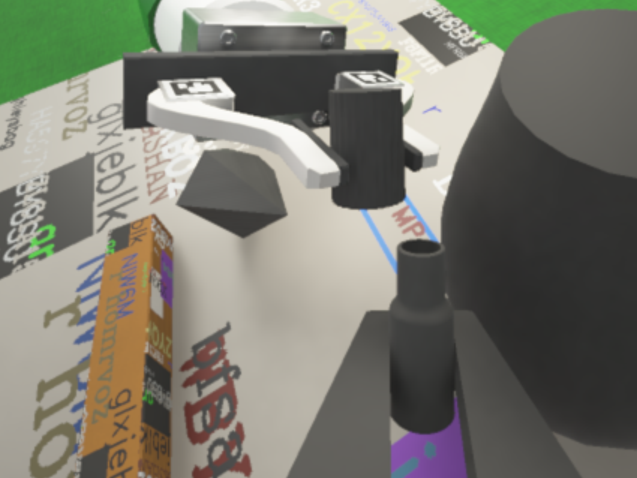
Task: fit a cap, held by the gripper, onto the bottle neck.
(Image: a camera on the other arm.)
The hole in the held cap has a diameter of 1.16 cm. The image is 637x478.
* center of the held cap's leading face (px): (368, 198)
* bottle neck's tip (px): (420, 246)
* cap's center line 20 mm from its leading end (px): (366, 109)
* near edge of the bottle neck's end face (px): (422, 255)
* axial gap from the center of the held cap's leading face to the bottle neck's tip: 9.2 mm
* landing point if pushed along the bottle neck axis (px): (368, 239)
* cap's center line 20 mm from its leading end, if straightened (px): (369, 109)
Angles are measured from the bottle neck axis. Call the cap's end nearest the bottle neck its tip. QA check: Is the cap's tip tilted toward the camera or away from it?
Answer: The tip is tilted 2.3° away from the camera.
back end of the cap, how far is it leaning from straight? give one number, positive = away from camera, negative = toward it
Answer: -2.3°
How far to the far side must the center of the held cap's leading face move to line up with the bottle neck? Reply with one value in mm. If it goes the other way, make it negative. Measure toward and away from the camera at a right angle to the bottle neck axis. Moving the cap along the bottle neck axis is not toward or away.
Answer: -3.9
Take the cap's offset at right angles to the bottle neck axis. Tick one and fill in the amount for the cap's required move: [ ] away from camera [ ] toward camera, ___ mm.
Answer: Toward camera, 3.9 mm
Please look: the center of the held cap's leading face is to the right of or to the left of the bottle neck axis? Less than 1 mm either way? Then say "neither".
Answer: left
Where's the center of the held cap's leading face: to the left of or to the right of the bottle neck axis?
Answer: left
